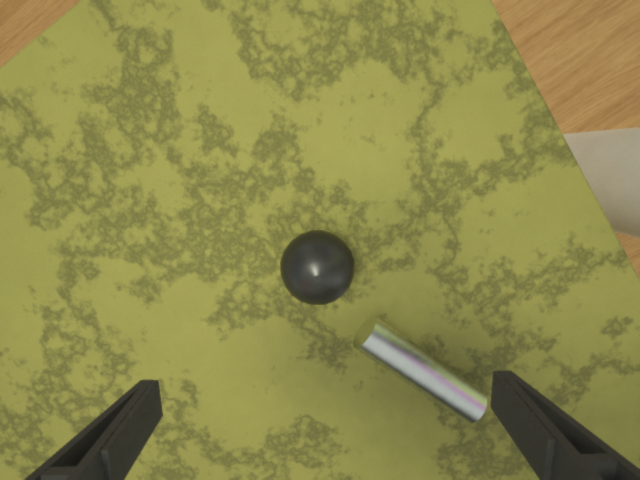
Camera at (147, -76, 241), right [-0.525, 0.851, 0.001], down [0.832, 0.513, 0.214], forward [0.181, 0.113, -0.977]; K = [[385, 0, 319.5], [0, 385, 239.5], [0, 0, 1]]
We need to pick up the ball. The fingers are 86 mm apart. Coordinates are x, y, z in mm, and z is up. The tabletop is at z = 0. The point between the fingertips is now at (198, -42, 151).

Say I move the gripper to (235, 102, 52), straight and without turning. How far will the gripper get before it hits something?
All the way
